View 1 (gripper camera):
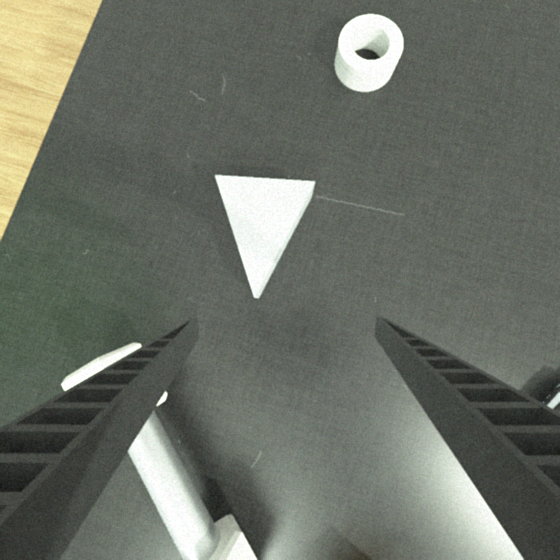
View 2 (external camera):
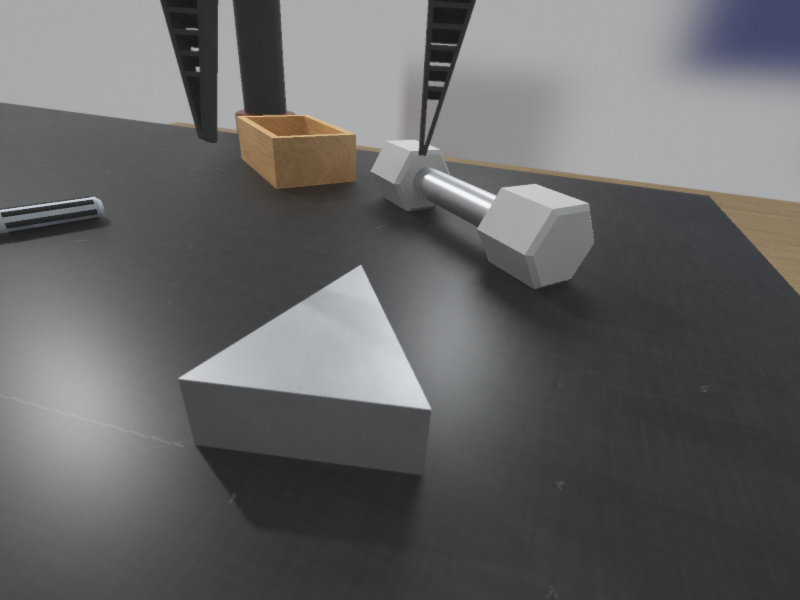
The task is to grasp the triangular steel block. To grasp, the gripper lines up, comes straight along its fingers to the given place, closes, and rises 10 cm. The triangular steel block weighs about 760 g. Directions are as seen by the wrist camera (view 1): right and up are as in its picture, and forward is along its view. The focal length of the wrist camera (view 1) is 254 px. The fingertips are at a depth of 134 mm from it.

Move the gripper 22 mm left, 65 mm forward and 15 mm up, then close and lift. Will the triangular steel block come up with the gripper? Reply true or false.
false

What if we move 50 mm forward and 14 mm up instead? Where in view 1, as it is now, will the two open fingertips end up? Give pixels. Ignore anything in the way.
(220, 295) and (349, 294)

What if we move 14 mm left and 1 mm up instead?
(172, 326) and (349, 324)
